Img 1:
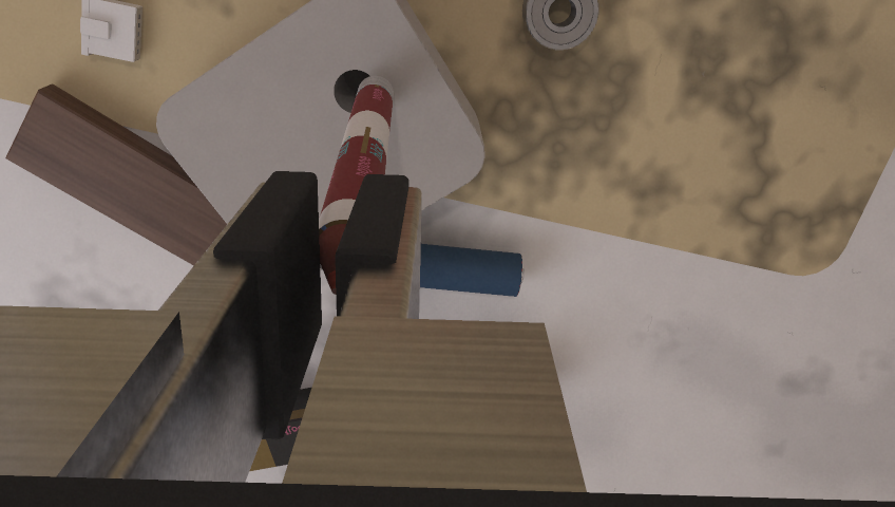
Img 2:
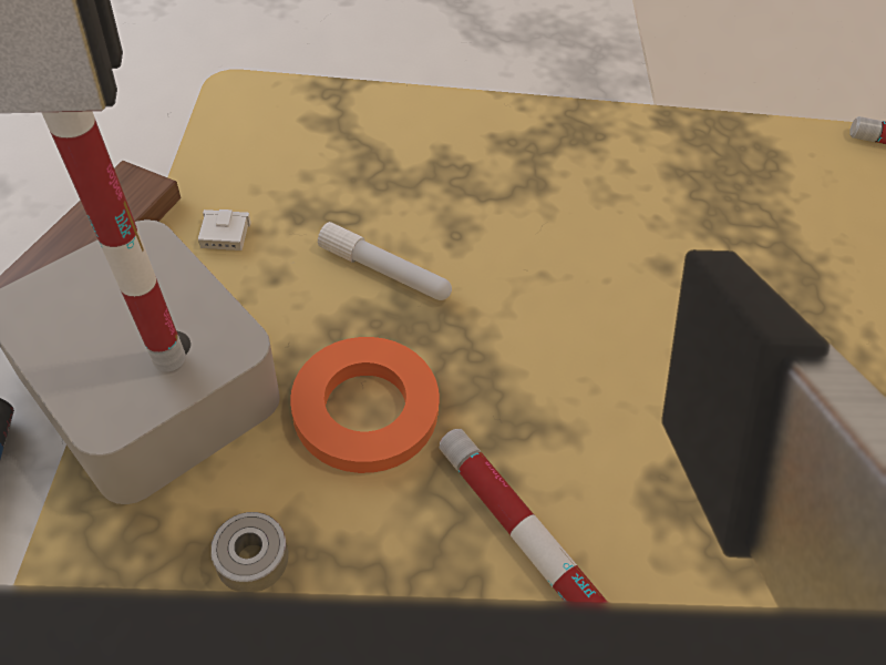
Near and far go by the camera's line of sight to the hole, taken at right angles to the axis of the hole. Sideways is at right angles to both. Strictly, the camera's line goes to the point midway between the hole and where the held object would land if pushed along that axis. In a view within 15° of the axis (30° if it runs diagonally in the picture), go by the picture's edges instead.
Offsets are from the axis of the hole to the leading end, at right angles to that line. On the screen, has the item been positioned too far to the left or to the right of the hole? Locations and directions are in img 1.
It has been positioned too far to the right.
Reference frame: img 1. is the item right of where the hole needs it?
yes
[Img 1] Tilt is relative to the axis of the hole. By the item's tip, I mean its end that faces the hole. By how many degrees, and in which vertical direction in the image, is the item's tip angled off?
2° up
